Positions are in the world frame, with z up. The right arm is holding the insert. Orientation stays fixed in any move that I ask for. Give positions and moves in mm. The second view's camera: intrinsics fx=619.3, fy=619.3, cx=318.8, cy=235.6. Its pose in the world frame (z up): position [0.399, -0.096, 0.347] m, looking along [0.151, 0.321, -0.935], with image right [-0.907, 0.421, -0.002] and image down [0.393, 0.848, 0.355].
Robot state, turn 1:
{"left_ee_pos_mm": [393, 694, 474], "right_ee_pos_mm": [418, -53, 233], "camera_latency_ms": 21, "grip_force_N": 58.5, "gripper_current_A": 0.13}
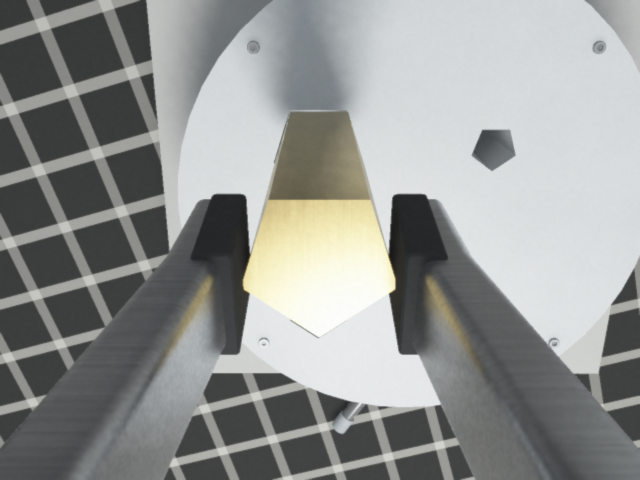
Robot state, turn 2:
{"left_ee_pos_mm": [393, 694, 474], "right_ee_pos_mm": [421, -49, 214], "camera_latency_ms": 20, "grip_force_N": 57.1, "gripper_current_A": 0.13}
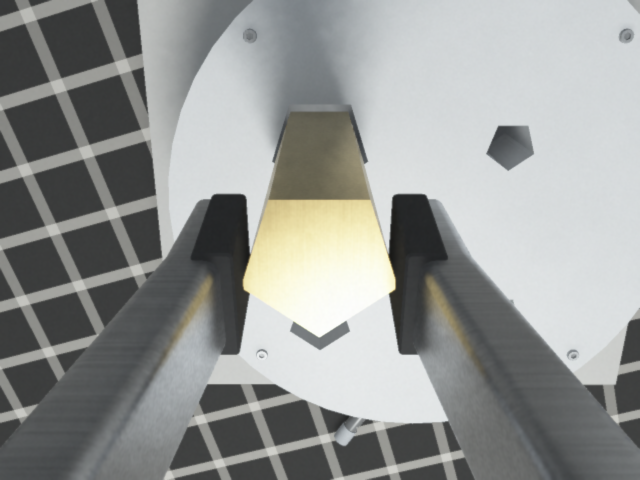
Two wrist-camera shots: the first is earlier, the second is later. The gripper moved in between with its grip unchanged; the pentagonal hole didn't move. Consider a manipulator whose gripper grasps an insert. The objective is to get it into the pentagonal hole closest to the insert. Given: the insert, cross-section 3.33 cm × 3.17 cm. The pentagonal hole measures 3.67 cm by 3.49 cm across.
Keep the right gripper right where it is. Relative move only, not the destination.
[0, 0, 0]
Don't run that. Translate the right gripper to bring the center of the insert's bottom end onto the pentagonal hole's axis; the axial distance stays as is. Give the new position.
[421, -49, 214]
